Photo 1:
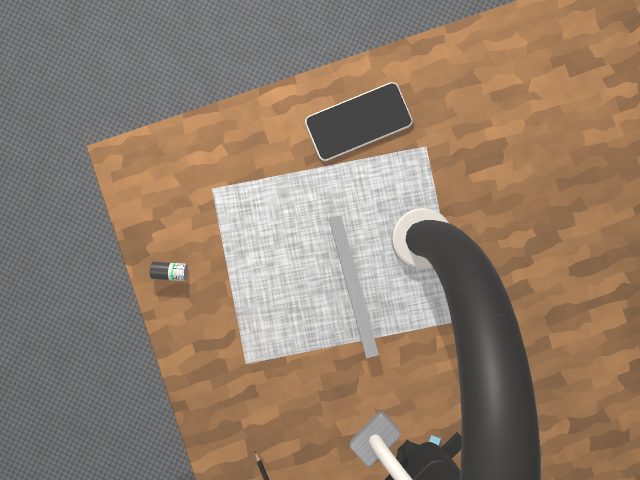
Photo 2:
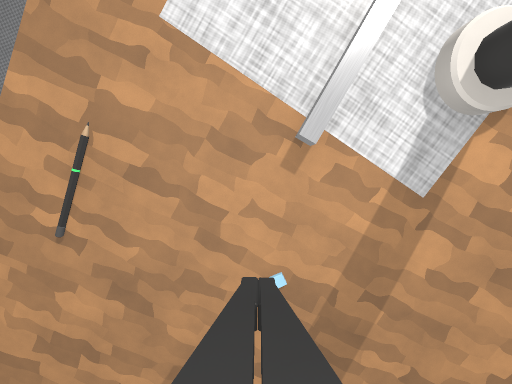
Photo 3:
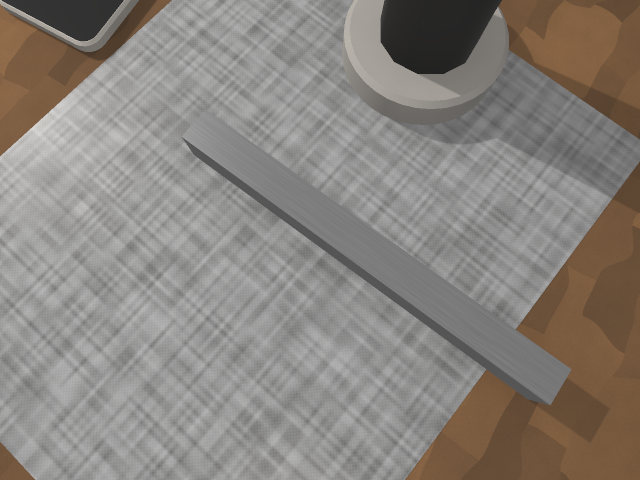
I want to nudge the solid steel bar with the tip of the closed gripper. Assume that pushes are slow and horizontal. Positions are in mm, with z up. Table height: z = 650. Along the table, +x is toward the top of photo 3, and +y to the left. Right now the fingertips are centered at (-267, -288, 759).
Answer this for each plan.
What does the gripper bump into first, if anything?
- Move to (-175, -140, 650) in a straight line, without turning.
The solid steel bar
